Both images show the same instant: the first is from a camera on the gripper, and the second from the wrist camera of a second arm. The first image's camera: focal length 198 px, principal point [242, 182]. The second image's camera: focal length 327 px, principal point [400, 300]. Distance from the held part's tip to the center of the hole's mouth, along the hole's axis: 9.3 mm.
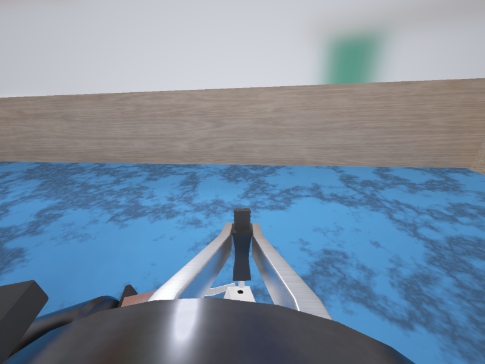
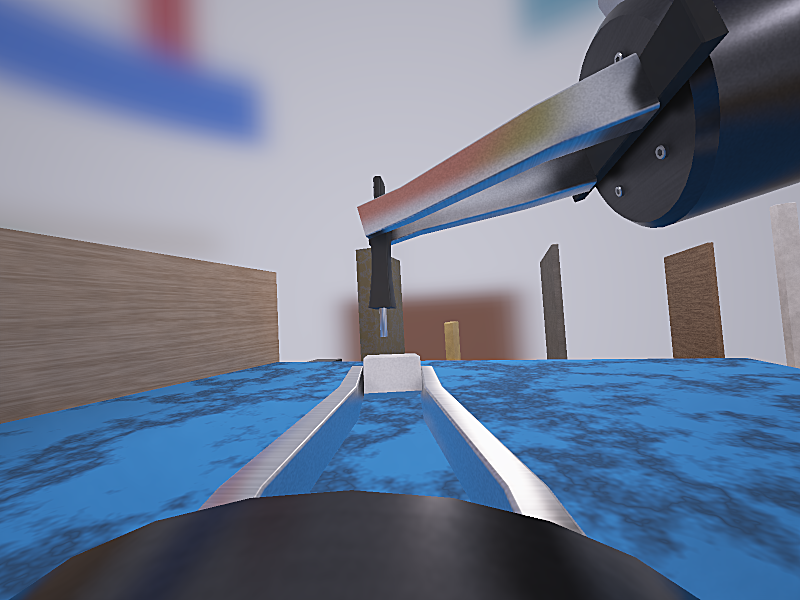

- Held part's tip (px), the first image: [241, 286]
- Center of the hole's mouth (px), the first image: [240, 291]
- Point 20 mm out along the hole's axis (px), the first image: [247, 274]
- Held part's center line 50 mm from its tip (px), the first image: [242, 237]
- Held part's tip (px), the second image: [383, 336]
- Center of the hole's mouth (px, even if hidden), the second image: [378, 358]
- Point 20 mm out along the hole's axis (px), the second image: [377, 316]
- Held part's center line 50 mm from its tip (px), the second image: [380, 229]
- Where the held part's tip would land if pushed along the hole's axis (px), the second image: [384, 356]
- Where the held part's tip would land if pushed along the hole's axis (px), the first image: [238, 294]
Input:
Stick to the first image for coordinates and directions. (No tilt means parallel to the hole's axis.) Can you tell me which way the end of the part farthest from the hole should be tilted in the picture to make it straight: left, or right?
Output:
Right
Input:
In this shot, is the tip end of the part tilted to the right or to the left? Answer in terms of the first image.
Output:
It's tilted to the right.
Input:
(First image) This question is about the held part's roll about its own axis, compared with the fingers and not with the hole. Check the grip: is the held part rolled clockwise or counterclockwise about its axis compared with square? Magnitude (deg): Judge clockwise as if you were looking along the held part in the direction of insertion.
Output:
Can't tell exactly from this view: somewhere between 4 degrees clockwise and 34 degrees counterclockwise. A closer look or another angle would help.
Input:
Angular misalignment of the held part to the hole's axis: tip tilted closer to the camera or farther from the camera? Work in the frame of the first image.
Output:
Farther
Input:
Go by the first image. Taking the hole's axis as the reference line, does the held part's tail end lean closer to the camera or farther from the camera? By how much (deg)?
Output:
Closer, 11 degrees
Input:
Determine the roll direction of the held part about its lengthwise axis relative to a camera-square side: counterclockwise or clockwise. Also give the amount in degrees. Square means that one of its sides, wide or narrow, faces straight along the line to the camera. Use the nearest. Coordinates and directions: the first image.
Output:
Hard to tell from this view: somewhere between 32 degrees clockwise and 20 degrees counterclockwise. I'd look again from closer, or from another side.
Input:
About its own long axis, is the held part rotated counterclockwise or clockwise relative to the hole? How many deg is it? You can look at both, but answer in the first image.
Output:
Can't tell exactly from this view: somewhere between 31 degrees clockwise and 7 degrees counterclockwise. A closer look or another angle would help.
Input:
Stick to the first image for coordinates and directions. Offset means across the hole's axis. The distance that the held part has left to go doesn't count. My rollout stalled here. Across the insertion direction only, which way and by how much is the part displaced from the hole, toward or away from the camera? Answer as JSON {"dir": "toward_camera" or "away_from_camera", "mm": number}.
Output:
{"dir": "toward_camera", "mm": 3.7}
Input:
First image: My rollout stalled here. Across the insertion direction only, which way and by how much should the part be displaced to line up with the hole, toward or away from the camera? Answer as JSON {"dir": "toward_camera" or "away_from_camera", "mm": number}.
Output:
{"dir": "away_from_camera", "mm": 3.7}
